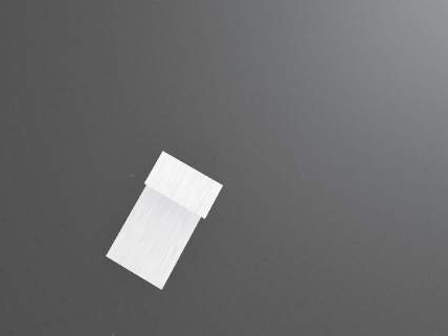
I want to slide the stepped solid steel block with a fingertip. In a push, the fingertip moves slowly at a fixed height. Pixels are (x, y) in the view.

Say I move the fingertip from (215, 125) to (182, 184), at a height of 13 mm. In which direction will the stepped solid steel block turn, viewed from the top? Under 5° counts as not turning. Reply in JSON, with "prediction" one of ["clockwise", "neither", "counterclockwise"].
{"prediction": "neither"}
